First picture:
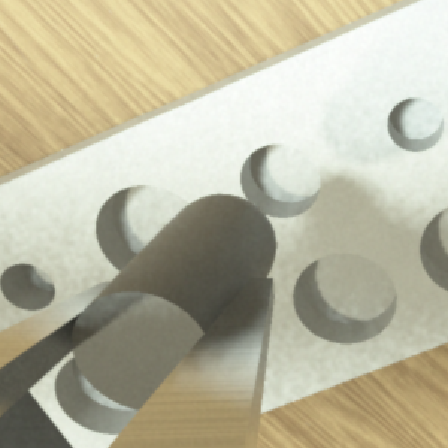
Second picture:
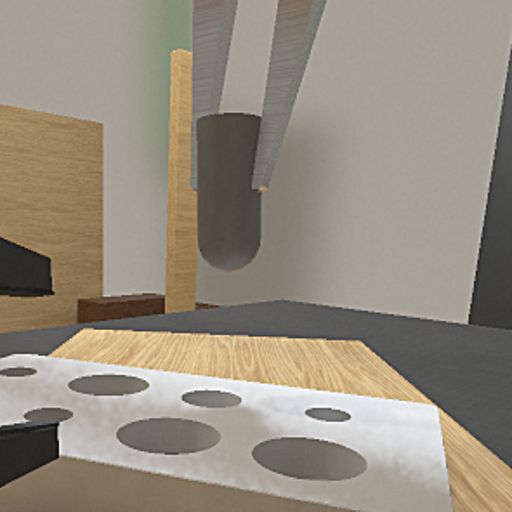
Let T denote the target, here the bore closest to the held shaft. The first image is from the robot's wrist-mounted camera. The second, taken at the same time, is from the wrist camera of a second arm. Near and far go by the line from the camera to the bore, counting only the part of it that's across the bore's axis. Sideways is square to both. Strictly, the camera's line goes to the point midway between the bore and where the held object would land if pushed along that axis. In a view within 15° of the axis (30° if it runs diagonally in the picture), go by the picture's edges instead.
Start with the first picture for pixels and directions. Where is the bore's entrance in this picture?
(280, 181)
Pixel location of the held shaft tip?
(237, 225)
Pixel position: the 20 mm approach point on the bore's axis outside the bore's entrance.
(268, 203)
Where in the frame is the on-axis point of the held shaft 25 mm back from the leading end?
(206, 268)
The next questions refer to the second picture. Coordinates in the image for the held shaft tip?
(228, 271)
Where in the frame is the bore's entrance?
(211, 398)
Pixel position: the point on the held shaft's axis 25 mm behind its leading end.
(229, 211)
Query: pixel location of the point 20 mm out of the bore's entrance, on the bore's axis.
(213, 354)
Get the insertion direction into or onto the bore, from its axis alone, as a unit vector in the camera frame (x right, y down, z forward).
[-0.04, 0.97, 0.25]
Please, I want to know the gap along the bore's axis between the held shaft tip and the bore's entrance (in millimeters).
55.9
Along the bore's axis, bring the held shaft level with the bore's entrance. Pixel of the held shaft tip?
(222, 394)
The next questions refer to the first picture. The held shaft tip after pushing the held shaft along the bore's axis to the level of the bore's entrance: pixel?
(276, 159)
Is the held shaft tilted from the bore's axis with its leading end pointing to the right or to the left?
Right
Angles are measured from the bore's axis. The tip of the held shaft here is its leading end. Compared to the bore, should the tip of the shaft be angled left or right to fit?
Left.
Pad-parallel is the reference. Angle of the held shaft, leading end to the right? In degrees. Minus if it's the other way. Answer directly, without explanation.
+4
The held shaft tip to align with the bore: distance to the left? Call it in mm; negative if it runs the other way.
-4.8
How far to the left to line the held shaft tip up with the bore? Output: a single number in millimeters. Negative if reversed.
-4.8
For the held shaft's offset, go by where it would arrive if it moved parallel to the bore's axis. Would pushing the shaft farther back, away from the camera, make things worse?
No
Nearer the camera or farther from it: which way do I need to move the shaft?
Farther from it.
